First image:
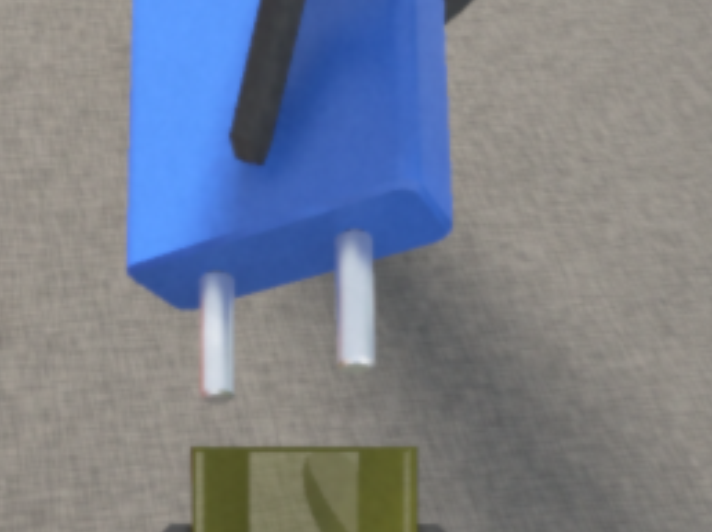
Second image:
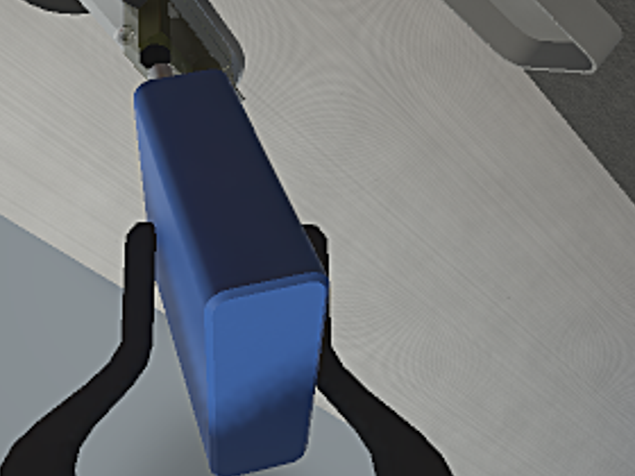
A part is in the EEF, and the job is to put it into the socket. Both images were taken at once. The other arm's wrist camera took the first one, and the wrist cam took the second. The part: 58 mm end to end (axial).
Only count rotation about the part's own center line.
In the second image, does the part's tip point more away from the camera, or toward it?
Away

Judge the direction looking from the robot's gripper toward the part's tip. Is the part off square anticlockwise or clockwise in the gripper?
Anticlockwise

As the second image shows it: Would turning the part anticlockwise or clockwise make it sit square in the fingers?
Clockwise

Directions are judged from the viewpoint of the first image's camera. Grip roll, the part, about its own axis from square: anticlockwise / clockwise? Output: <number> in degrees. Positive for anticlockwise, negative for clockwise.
-3
